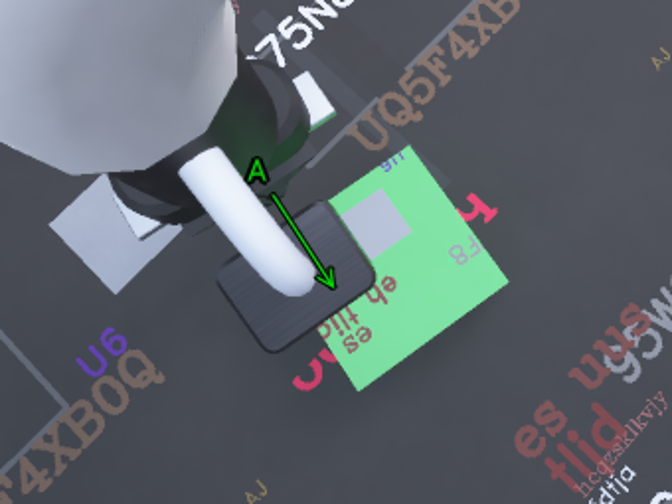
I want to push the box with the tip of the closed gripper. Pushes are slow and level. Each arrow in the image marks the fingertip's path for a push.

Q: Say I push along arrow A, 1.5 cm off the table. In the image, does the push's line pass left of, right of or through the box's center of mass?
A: Left of it

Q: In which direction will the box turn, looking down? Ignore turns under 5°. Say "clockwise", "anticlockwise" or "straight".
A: anticlockwise
